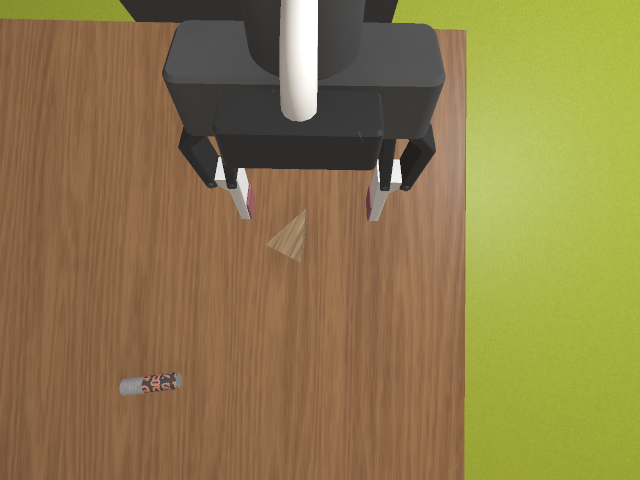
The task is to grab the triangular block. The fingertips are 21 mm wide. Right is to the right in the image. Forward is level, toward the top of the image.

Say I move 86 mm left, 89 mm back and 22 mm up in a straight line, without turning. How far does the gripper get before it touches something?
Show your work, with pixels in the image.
Path of the gripper's tip: [310, 209] to [197, 319]
Height above the table: 35 mm to 56 mm
Nothing is in the way.
Answer: All the way
